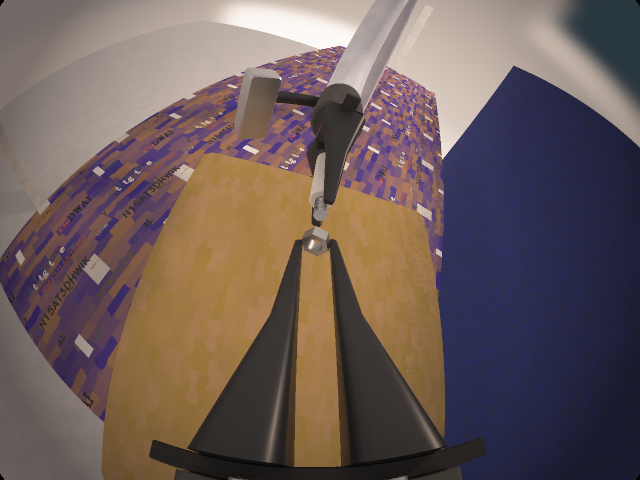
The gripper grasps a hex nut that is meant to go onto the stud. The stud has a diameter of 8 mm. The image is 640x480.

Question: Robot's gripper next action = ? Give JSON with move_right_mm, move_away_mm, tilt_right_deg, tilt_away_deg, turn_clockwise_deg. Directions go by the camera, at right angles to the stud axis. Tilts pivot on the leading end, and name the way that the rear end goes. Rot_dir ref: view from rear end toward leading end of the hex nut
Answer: {"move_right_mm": -0.1, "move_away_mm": -2.9, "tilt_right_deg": 11, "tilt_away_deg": -1, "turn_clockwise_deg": 0}

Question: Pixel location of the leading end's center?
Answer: [318, 237]

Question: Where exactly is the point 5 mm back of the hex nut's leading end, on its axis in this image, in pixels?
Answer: [315, 243]

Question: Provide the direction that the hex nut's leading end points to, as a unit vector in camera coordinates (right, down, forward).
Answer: [0.25, -0.64, 0.73]

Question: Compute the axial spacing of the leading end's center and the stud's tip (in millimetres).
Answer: 15 mm

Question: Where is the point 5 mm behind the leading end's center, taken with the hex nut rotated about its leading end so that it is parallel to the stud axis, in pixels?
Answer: [317, 243]

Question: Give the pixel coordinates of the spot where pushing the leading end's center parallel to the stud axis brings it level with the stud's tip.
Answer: [319, 219]

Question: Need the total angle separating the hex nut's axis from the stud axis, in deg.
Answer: 11°
